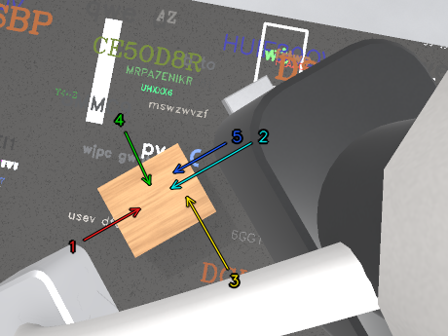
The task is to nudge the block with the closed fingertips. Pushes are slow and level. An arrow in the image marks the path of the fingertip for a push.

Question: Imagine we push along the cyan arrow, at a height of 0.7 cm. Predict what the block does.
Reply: It slides along with almost no turn.
